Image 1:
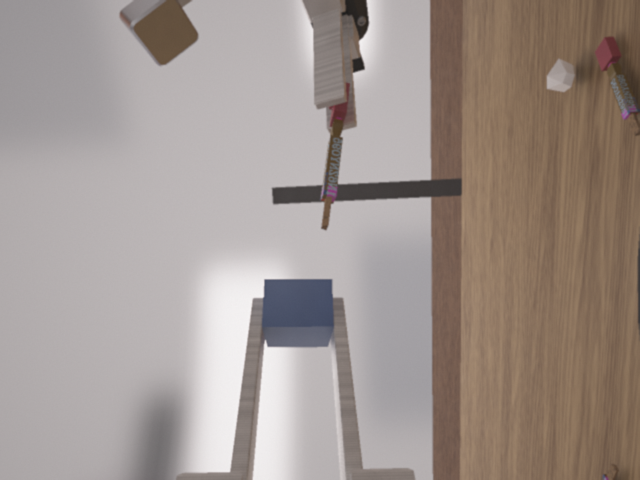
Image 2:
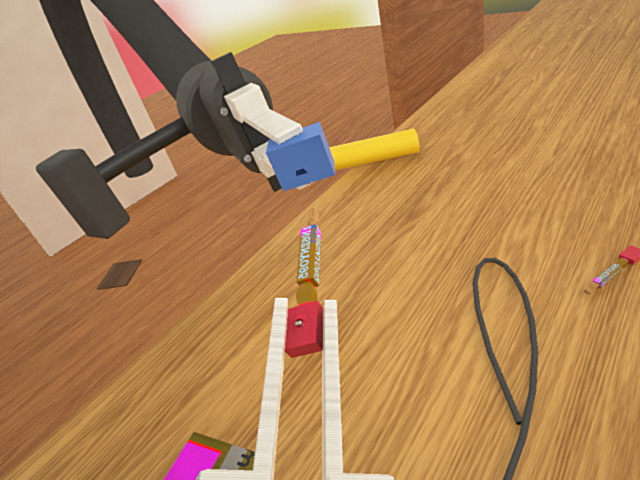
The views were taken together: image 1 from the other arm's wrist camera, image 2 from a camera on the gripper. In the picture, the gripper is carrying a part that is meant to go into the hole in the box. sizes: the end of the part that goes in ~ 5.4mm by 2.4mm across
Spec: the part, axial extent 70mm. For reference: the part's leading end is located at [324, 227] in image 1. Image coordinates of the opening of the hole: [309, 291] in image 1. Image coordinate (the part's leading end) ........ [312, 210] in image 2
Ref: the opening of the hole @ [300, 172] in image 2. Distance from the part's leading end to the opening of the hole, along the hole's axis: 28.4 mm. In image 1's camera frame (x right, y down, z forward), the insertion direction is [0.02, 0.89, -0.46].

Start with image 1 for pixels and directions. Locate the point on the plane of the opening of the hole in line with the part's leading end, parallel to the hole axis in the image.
[326, 295]

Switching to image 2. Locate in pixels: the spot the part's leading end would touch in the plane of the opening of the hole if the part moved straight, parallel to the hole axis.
[313, 180]

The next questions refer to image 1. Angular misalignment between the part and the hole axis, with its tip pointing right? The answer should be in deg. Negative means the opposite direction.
-8

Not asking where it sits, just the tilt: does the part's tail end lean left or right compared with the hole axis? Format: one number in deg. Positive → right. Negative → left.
8

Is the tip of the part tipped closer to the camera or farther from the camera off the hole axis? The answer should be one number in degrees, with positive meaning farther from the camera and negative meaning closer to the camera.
4

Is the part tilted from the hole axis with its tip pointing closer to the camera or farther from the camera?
farther

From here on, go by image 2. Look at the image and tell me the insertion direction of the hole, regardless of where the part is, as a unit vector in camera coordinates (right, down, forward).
[0.00, -0.59, 0.81]

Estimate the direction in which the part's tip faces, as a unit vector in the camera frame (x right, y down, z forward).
[0.03, -0.70, 0.72]

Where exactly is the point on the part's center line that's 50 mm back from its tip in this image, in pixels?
[306, 301]

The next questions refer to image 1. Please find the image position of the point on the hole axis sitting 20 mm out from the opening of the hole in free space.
[309, 241]

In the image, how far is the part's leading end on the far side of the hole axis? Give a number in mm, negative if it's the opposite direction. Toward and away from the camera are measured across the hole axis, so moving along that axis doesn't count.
4.6

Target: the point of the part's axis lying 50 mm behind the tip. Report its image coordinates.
[337, 125]

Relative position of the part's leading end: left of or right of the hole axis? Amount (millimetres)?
right, 6.1 mm

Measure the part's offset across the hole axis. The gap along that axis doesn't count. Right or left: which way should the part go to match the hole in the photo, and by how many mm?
Left, 6.1 mm

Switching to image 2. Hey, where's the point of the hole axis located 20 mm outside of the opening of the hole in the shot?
[299, 192]
